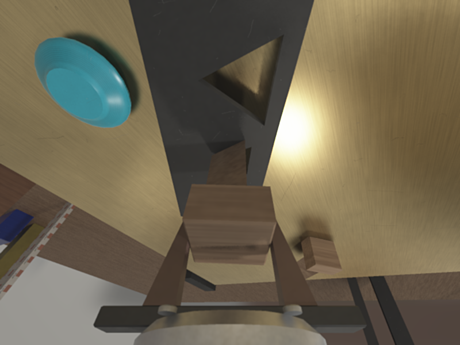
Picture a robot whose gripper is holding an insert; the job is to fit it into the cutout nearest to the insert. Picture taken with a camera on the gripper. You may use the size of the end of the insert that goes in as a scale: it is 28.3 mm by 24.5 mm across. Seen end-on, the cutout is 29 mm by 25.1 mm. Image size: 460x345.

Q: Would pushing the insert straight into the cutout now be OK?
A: No. Swing the insert's rear end 2° left and 5° farther from the camera, pivoting on its tip. Twist it 4° clockwise, as seen from its rear end. Move the insert 4.4 mm right and 5.4 mm farther from the camera. Then slide it straight in.
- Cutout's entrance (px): [238, 160]
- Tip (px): [233, 156]
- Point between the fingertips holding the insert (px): [229, 210]
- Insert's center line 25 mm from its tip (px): [232, 178]
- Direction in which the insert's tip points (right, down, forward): [0.04, -0.65, 0.76]
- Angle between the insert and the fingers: 2°
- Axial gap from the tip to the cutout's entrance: 1.7 mm
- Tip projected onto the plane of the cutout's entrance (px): [233, 154]
